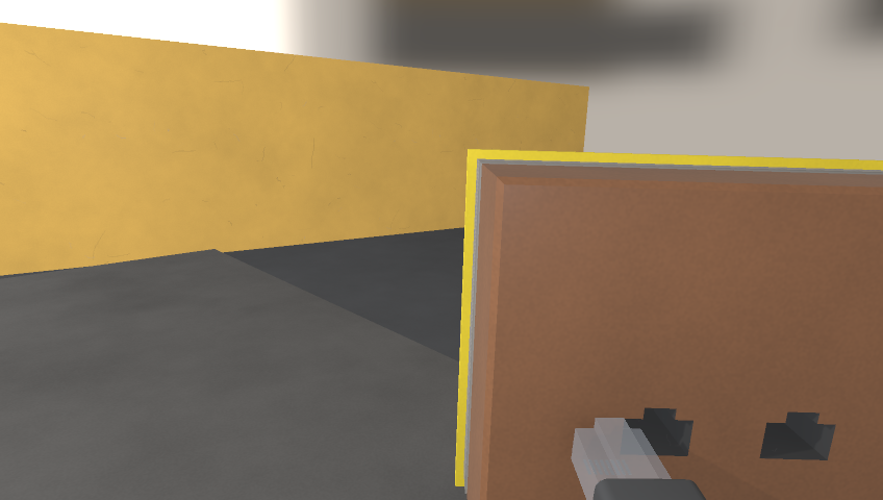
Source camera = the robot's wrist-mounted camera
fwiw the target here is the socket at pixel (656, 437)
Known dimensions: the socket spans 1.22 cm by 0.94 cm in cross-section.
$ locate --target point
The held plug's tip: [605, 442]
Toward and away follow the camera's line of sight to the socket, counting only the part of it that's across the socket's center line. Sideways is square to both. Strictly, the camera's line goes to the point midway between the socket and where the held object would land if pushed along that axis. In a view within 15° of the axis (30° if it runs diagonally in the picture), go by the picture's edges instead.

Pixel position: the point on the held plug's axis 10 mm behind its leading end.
[626, 485]
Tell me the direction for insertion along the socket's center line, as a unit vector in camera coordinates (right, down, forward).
[0.01, -0.23, 0.97]
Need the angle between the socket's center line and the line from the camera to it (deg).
40
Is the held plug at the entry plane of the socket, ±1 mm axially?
Yes
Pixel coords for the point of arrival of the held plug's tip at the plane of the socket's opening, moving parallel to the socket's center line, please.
[604, 440]
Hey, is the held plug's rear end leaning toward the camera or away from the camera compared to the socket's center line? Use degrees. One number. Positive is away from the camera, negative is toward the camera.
5
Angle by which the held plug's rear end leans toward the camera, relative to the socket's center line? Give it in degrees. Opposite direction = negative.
-5
